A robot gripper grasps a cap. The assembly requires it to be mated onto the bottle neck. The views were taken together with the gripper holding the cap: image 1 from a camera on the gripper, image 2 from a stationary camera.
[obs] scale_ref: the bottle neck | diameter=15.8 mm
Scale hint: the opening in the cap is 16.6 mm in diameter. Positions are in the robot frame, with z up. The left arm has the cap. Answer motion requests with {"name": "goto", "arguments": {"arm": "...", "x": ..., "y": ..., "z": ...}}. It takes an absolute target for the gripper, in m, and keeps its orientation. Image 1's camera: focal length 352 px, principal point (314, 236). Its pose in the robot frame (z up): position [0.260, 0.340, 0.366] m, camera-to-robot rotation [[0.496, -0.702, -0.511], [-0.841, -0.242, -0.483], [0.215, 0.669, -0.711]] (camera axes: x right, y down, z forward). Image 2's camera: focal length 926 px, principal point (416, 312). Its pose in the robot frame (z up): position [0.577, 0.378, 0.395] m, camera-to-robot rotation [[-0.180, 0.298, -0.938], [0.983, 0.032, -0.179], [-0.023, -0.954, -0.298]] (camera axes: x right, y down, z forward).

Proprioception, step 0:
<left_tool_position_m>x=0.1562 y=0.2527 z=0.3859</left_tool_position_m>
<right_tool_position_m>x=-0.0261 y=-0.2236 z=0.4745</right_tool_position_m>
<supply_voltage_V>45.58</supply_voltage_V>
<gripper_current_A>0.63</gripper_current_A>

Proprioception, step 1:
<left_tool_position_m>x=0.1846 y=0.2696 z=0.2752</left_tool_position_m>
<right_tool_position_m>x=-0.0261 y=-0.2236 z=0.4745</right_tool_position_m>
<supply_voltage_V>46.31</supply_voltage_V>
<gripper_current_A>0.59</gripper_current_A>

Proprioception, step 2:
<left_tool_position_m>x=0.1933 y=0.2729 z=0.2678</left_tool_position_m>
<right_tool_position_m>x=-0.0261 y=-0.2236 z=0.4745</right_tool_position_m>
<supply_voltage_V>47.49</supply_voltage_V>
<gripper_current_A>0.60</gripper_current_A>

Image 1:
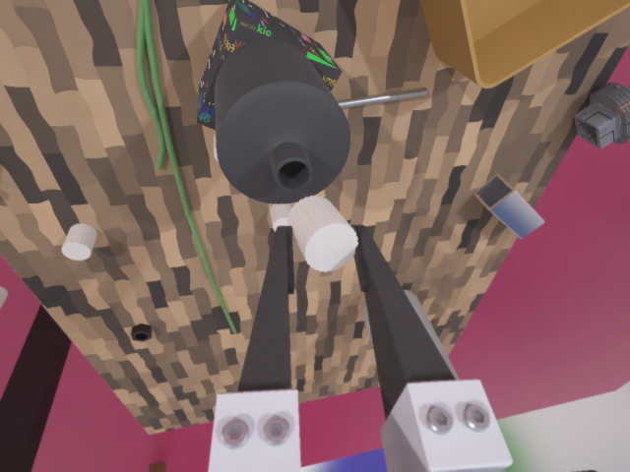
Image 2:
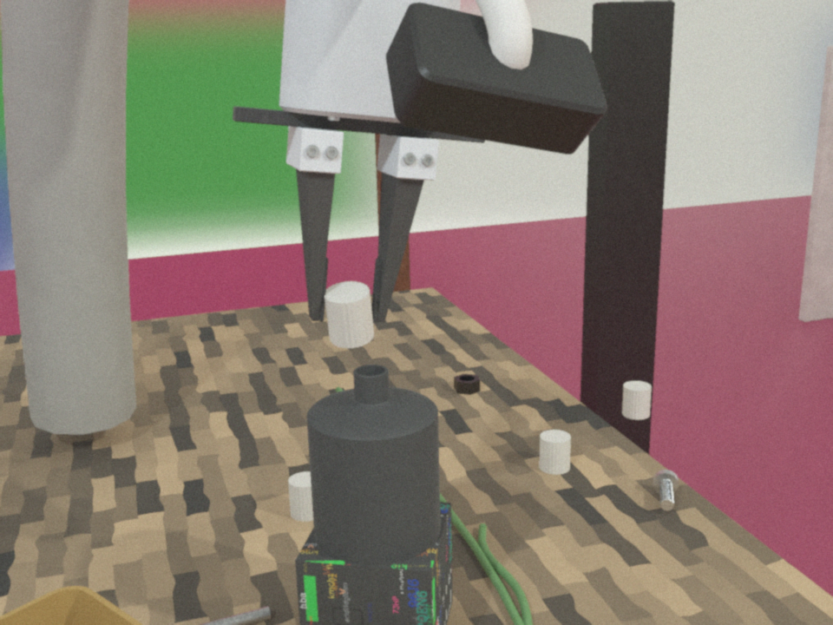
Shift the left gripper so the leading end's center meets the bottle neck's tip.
{"name": "goto", "arguments": {"arm": "left", "x": 0.2022, "y": 0.2833, "z": 0.2552}}
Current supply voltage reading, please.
47.49 V
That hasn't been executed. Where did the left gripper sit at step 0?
x=0.1562 y=0.2527 z=0.3859
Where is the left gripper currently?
x=0.1933 y=0.2729 z=0.2678
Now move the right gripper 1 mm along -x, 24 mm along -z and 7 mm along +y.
{"name": "goto", "arguments": {"arm": "right", "x": -0.0271, "y": -0.2166, "z": 0.4505}}
